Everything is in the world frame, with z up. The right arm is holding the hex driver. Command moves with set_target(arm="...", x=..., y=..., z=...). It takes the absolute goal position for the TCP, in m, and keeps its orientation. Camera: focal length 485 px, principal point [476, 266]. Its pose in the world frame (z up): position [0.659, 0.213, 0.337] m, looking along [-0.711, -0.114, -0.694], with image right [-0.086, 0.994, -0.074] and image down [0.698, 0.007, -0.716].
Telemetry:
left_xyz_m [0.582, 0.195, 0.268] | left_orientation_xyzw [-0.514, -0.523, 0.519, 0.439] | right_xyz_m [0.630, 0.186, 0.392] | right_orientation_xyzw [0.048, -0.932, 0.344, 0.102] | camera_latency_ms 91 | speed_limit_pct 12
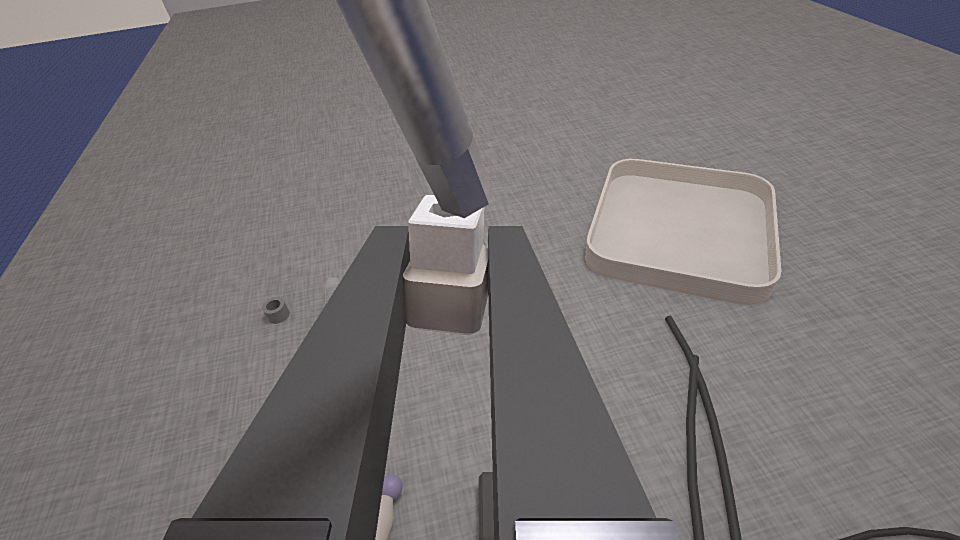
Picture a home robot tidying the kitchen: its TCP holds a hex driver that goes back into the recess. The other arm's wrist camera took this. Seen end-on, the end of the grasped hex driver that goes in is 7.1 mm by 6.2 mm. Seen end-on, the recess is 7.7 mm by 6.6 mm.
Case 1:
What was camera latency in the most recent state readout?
91 ms

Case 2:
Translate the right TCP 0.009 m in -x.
set_target(arm="right", x=0.621, y=0.186, z=0.392)
